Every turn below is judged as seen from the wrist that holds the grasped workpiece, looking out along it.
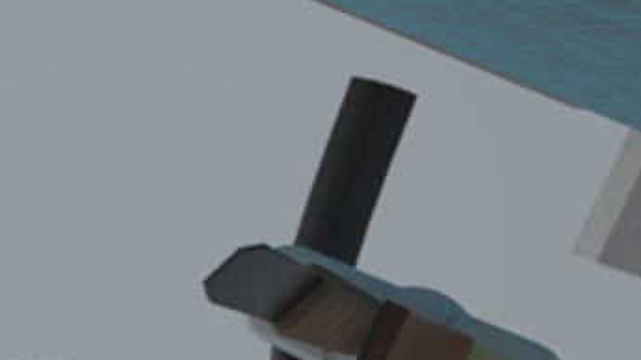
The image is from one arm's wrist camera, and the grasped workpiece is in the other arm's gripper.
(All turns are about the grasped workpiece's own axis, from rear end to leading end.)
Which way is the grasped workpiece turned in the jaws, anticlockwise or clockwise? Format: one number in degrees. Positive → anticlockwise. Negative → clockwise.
+24.7
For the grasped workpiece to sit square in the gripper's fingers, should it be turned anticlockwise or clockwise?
Clockwise
